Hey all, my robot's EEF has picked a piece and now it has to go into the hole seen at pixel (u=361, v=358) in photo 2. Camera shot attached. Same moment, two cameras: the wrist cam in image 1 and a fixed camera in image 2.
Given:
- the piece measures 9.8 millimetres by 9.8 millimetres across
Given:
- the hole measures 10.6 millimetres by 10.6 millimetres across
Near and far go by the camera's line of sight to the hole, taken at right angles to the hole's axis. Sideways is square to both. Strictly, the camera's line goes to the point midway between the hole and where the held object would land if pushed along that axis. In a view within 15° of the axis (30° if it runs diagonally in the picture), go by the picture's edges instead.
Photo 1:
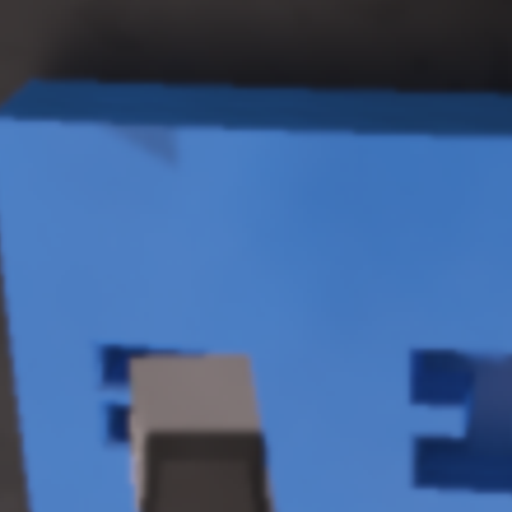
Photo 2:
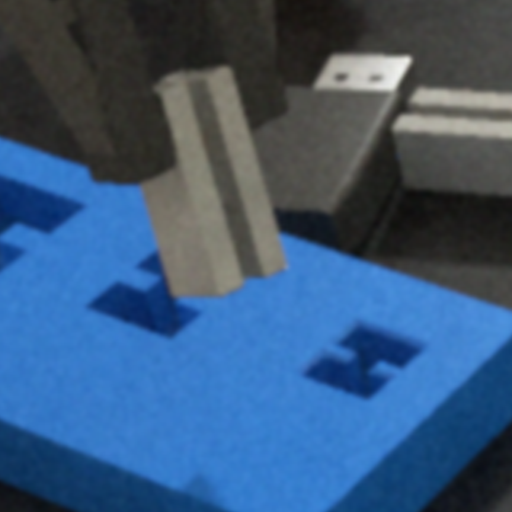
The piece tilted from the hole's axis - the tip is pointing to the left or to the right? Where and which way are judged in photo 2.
Right
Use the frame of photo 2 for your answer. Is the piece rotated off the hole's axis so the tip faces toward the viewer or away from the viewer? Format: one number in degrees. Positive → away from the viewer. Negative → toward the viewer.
-25
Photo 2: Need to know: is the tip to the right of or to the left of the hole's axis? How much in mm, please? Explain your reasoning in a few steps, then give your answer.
Tip at (231, 284), hole at (361, 358)
Gap along the axis ≈ 15.2 mm
Pushed straight in, it lands at (256, 384)
Its miss has a component of 108.0 px to the left
Scale that way ≈ 8.53 px/mm
Offset = 108.0 / 8.53 = 12.7 mm
So: Left, 12.7 mm
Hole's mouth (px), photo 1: (154, 400)
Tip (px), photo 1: (188, 396)
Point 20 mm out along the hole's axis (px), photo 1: (82, 508)
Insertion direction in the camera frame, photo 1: [0.28, -0.21, 0.93]
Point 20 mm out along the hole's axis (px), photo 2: (331, 226)
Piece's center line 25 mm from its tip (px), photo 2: (171, 81)
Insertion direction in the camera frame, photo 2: [0.08, 0.85, 0.53]
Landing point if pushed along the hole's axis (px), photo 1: (237, 319)
